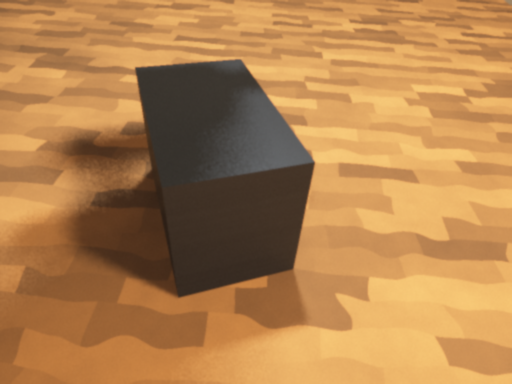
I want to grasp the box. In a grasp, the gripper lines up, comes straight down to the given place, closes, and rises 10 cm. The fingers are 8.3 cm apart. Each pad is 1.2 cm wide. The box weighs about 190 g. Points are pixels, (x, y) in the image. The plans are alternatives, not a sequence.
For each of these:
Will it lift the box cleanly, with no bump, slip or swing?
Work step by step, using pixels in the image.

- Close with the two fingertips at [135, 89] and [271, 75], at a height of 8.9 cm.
Way in: clear.
Between the pads: nothing. They close 0.4 cm short of it.
Answer: No

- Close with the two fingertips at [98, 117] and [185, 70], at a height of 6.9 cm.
Way in: clear.
The fingers overlap it by 1.5 cm from their tips.
They meet a corner or a slope.
That's too steep for friction to hold.
Answer: No

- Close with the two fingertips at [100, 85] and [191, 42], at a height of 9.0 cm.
Way in: clear.
Between the pads: nothing. They close 0.6 cm short of it.
Answer: No

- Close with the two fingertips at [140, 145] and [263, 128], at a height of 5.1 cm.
Way in: clear.
The fingers overlap it by 3.4 cm from their tips.
Width at the pads: 7.4 cm
Once gripped, the pads press on it head-on.
Weight: about 190 g
Center of mass: [212, 166], 2.2 cm horizontally from the middle of where it's gripped
The pads can hold that.
Answer: Yes

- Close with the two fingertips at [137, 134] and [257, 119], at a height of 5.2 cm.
Way in: clear.
The fingers overlap it by 3.2 cm from their tips.
Width at the pads: 7.4 cm
Once gripped, the pads press on it about 5° from head-on.
Weight: about 190 g
Center of mass: [212, 166], 3.2 cm horizontally from the middle of where it's gripped
The pads can hold that.
Answer: Yes

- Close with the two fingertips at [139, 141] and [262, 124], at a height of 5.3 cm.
Way in: clear.
The fingers overlap it by 3.2 cm from their tips.
Width at the pads: 7.4 cm
Once gripped, the pads press on it about 5° from head-on.
Weight: about 190 g
Center of mass: [212, 166], 2.3 cm horizontally from the middle of where it's gripped
The pads can hold that.
Answer: Yes
